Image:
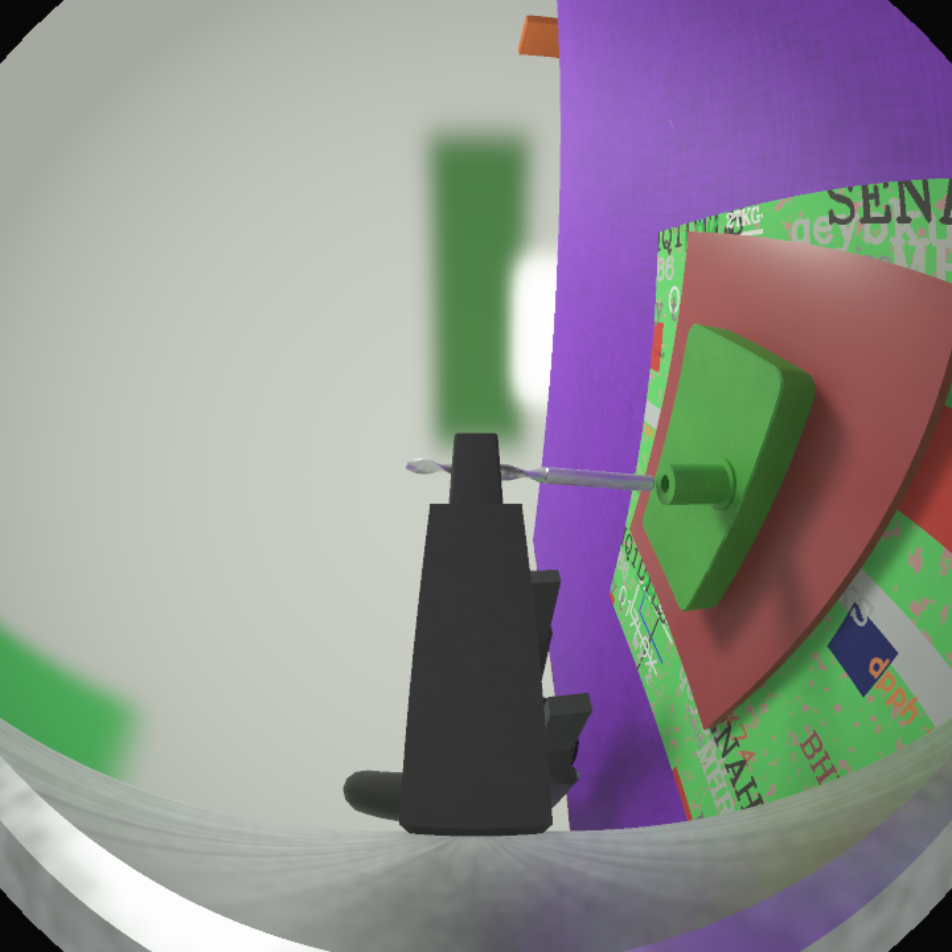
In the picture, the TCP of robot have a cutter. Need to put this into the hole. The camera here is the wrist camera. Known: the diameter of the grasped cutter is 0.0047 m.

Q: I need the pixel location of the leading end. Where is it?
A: (651, 483)
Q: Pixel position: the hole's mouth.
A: (665, 484)
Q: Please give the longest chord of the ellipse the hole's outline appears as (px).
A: 18 px
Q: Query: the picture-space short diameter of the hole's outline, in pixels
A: 8 px
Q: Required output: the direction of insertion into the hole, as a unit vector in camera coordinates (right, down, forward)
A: [1.00, 0.00, 0.00]
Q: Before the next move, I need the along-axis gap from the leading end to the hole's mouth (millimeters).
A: 1.6 mm
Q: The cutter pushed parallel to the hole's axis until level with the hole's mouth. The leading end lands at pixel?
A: (656, 483)
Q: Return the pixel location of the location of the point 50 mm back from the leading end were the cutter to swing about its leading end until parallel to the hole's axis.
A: (479, 484)
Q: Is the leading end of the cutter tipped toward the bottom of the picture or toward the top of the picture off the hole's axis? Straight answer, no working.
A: down
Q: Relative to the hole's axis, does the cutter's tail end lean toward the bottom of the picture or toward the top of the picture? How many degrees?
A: up, 4.4°
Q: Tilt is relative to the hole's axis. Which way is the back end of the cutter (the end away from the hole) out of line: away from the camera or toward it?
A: Away from the camera
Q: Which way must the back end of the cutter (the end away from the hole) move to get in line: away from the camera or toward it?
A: Toward it
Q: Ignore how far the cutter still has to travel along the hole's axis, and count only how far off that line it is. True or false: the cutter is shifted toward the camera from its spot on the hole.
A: False
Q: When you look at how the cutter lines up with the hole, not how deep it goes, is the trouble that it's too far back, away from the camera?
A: Yes
